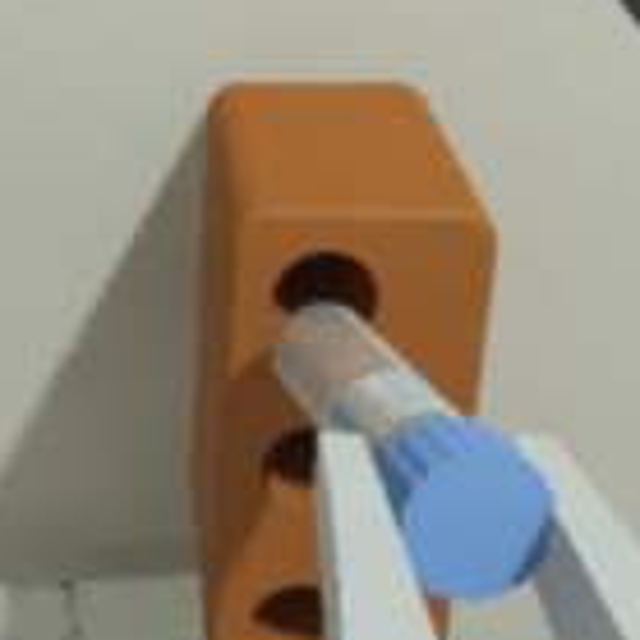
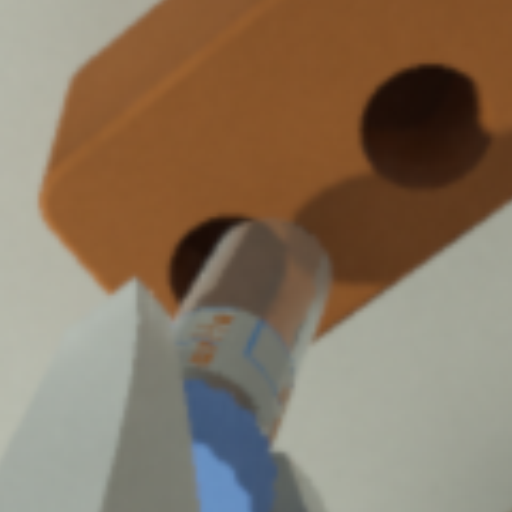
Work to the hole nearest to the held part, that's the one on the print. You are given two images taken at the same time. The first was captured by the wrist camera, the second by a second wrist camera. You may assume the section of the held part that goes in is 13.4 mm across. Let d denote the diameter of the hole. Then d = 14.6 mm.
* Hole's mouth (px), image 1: [325, 299]
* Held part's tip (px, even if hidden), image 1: [319, 349]
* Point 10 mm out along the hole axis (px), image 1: [334, 332]
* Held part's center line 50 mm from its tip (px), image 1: [448, 493]
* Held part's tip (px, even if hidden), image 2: [272, 271]
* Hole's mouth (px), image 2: [230, 273]
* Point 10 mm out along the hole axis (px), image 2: [234, 305]
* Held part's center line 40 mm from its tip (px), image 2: [199, 421]
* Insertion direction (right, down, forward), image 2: [0.12, -0.34, 0.93]
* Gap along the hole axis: 5.5 mm
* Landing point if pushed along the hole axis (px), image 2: [269, 255]
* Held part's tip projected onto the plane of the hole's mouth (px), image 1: [315, 330]
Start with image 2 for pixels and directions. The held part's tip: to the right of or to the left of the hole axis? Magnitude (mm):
Right, 4.7 mm
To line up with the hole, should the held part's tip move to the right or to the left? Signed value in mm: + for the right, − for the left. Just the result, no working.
-4.7
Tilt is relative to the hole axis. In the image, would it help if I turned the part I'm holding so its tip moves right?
No
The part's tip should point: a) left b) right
a
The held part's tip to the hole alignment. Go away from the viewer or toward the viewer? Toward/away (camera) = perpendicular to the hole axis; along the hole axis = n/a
Away
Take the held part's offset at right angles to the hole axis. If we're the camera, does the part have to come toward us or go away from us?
away from us
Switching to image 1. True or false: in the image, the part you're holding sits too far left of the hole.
True
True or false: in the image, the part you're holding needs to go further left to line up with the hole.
False
